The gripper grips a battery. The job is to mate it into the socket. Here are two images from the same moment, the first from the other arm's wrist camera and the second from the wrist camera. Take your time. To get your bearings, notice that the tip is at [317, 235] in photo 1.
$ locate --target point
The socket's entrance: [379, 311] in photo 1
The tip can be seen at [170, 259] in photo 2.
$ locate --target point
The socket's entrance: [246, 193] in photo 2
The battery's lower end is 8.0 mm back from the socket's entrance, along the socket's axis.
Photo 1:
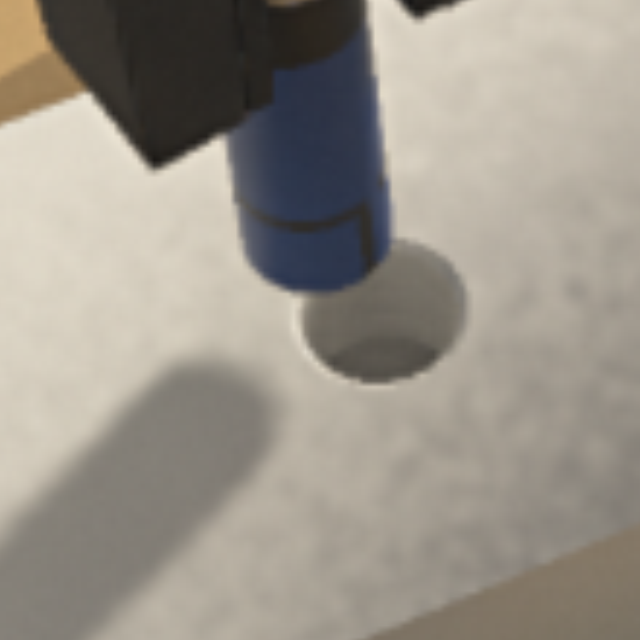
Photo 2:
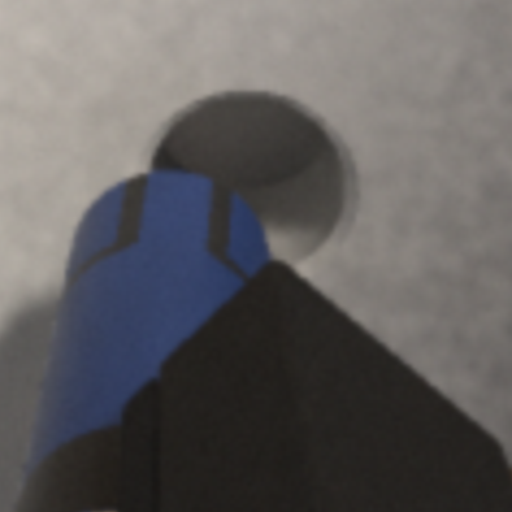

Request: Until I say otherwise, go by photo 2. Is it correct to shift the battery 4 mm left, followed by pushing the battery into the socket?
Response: Not yet. That move goes the wrong way. Shift the battery 4 mm right. Then push it straight in.
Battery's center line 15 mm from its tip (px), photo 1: [298, 101]
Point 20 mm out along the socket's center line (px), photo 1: [366, 143]
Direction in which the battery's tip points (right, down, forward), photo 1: [0.05, 0.57, 0.82]
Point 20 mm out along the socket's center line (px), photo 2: [248, 381]
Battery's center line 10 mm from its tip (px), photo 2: [159, 354]
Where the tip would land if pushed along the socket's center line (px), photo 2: [174, 191]
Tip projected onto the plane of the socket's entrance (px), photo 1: [324, 299]
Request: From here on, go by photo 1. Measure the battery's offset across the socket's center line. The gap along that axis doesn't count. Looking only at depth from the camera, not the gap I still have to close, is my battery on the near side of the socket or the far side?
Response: It's on the far side.
